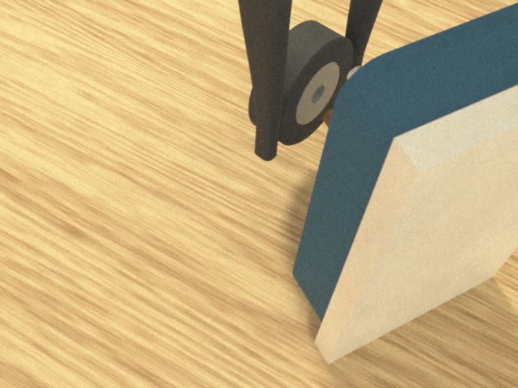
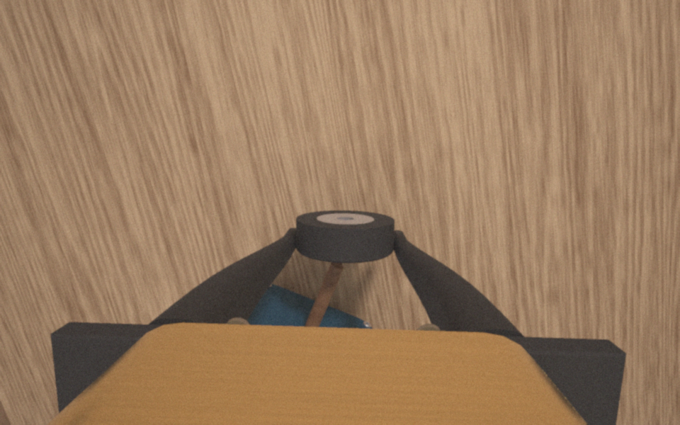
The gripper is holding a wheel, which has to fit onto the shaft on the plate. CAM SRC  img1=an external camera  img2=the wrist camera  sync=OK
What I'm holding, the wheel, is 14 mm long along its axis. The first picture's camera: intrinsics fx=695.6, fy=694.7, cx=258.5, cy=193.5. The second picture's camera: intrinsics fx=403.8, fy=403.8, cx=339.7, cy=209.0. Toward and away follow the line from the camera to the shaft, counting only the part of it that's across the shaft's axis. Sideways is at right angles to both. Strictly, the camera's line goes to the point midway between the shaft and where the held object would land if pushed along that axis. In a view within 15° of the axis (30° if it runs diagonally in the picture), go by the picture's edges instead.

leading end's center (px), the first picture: x=318, y=94
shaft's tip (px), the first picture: x=328, y=112
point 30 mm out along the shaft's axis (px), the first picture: x=286, y=55
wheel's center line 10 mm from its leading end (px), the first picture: x=296, y=80
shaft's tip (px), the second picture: x=338, y=262
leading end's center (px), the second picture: x=344, y=249
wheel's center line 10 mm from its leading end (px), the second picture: x=345, y=227
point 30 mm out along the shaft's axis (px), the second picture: x=363, y=203
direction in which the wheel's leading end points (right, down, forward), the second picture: [-0.02, 0.99, 0.17]
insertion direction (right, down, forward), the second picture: [-0.36, 0.90, 0.26]
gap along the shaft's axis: 0.008 m
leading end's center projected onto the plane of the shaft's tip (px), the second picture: x=338, y=263
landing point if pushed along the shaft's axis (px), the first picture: x=329, y=109
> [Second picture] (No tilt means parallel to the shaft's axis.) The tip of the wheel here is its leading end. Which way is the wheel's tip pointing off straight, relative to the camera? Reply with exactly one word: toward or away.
toward
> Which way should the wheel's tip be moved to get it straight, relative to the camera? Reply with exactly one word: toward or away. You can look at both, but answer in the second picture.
away
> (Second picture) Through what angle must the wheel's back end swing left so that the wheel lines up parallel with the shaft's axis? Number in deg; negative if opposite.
-21
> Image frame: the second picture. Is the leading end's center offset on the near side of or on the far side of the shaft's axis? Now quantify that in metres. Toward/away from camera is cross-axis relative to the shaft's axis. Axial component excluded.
near side, 0.001 m
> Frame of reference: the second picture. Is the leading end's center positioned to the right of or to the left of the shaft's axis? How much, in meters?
0.000 m
